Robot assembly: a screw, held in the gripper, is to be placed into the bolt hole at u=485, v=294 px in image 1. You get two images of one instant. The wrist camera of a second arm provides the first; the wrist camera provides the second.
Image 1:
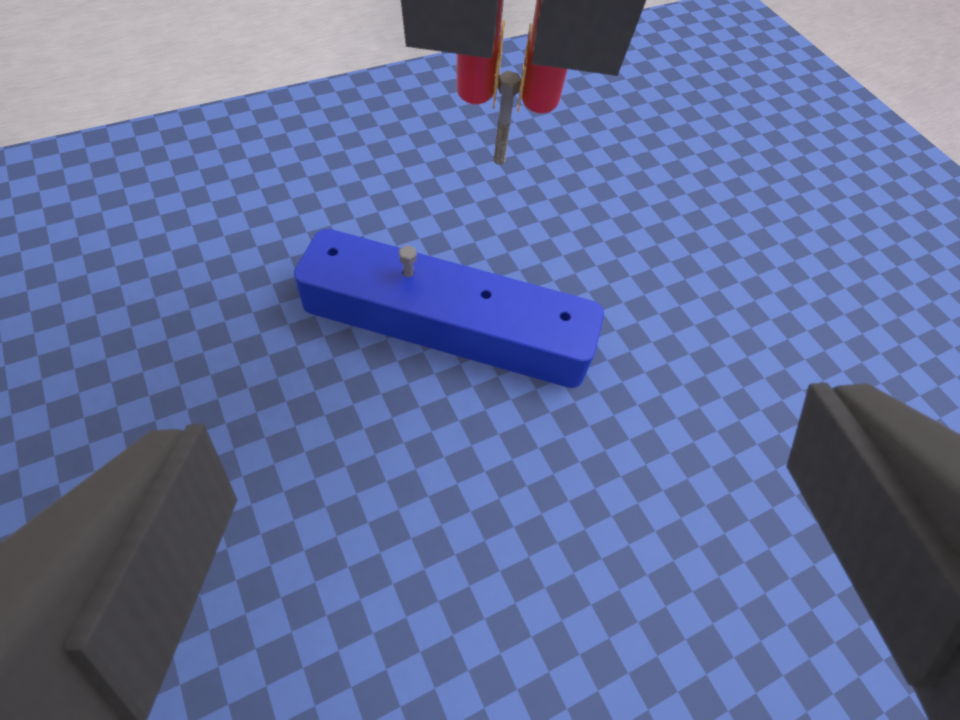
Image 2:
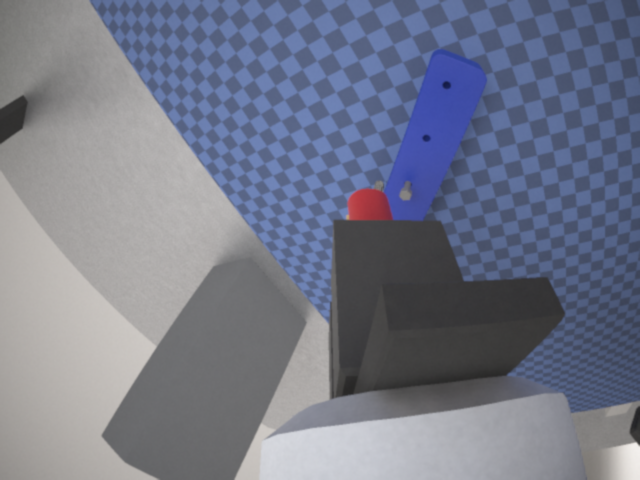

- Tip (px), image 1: (499, 160)
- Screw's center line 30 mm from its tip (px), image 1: (509, 83)
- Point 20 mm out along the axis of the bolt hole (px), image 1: (490, 260)
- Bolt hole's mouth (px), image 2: (426, 138)
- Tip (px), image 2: (379, 184)
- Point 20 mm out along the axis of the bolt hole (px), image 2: (424, 155)
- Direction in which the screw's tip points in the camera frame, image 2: [0.28, -0.67, 0.69]
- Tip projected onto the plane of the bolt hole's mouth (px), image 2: (396, 135)
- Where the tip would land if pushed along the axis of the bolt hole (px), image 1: (486, 262)
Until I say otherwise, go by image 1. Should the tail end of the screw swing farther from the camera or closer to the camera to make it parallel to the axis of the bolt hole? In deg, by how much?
Farther, 3 degrees
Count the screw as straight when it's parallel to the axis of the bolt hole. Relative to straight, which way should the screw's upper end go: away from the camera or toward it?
Its upper end should go away from the camera.
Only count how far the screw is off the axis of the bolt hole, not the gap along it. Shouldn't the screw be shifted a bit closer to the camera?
Yes
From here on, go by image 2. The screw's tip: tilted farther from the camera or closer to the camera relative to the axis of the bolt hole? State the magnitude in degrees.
Can't tell exactly from this view: somewhere between 15 degrees closer and 20 degrees farther. A closer look or another angle would help.
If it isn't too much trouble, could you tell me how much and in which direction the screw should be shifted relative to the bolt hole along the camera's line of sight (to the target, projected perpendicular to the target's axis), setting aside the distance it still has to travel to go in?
3 mm toward the camera
